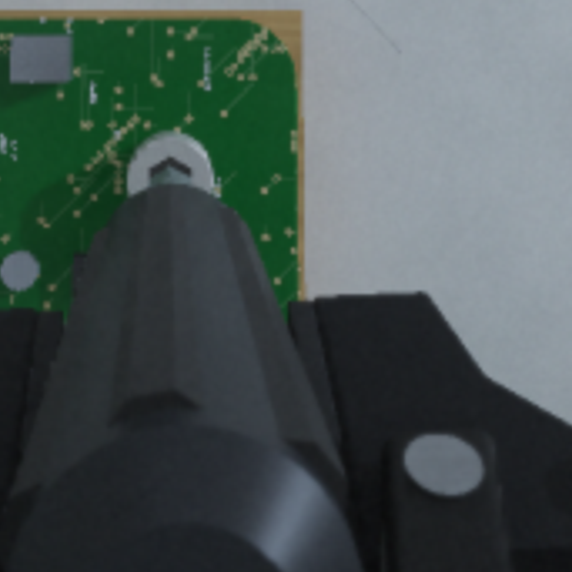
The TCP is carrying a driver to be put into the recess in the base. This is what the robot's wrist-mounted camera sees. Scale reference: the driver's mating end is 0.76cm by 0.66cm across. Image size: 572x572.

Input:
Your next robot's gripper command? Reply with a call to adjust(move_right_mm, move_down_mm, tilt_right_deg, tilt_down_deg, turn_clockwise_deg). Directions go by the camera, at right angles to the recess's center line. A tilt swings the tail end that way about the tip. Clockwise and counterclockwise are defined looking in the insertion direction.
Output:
adjust(0.0, 0.2, 0, 0, 2)

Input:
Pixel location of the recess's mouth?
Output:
[170, 182]

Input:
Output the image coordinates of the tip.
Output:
[170, 191]

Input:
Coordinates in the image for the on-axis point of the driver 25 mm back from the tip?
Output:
[171, 221]

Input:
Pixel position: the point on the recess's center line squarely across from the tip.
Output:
[170, 192]

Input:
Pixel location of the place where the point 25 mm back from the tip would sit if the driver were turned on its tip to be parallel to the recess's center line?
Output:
[171, 221]

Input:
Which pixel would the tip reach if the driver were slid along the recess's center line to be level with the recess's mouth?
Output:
[170, 180]

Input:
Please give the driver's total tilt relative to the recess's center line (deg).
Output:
0
